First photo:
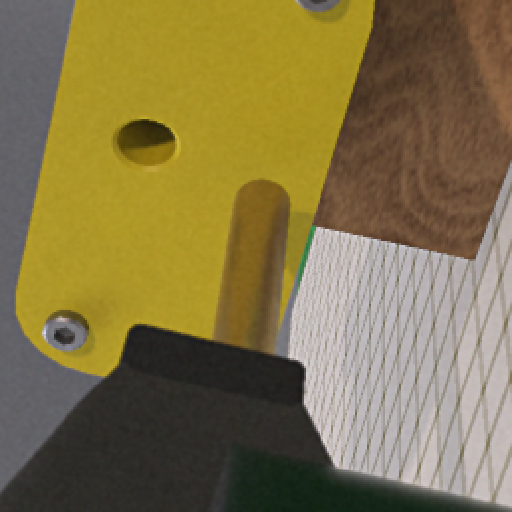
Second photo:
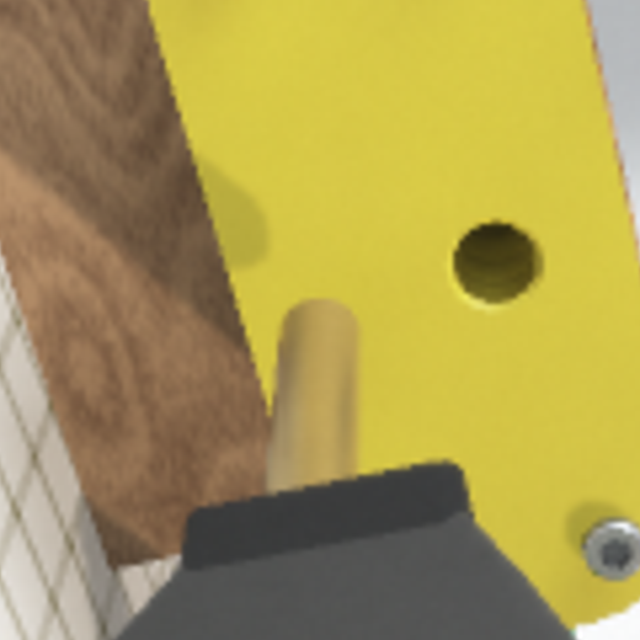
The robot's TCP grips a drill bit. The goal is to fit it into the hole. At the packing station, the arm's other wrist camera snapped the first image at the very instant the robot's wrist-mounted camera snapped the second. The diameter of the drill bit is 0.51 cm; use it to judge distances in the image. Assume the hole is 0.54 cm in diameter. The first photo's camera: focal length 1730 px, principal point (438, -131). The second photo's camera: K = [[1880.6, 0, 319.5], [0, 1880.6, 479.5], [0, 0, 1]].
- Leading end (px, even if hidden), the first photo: (262, 201)
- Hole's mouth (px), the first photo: (146, 145)
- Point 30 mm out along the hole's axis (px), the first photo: (85, 385)
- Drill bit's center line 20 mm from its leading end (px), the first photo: (245, 333)
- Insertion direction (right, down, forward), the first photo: [0.00, -0.47, 0.88]
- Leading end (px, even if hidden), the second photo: (320, 331)
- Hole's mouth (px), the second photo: (495, 265)
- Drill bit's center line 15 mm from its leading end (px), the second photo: (313, 450)
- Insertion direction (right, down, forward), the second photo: [0.07, -0.39, 0.92]
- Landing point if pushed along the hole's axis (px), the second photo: (325, 309)
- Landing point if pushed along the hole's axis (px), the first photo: (267, 169)
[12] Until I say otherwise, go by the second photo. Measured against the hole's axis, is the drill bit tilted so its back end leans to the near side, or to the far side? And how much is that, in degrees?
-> Far side, 7.6°
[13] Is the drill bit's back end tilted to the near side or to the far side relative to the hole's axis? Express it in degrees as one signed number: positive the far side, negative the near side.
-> 7.6
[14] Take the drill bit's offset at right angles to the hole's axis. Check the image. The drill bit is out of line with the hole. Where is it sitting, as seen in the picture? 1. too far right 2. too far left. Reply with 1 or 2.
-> 2
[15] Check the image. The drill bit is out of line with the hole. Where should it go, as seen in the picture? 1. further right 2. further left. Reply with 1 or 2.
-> 1
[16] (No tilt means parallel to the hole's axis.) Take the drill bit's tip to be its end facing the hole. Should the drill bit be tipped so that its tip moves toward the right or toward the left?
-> Its tip should move toward the right.
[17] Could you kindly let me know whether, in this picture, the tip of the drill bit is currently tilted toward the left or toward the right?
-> The tip is tilted toward the left.
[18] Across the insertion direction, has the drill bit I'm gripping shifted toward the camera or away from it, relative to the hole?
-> It has shifted away from the camera.
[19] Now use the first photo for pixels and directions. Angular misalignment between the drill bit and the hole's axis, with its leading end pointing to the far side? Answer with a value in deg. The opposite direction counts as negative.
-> 8.1
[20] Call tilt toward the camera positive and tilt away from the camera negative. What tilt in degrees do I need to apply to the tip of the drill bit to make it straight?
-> +8.1°
